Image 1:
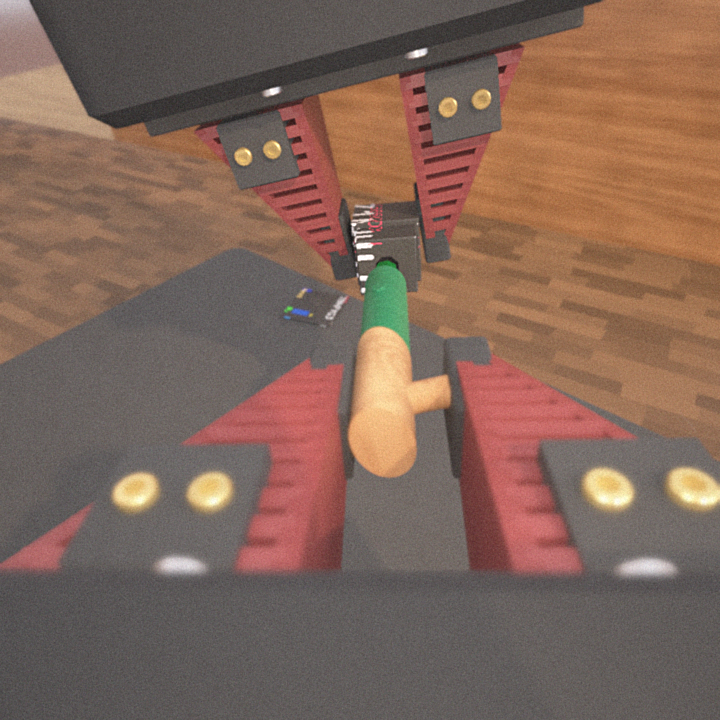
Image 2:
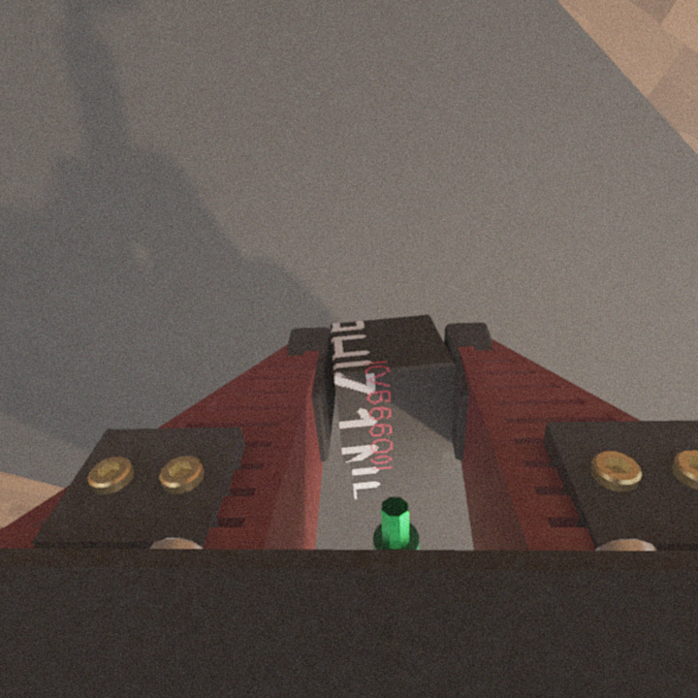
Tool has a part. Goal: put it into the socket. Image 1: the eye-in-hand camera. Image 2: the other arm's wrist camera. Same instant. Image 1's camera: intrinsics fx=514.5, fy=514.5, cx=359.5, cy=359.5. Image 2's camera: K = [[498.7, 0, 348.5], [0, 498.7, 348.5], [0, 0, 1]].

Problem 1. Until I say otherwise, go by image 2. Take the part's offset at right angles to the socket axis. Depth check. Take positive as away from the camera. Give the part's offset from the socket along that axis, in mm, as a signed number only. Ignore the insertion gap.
-2.8
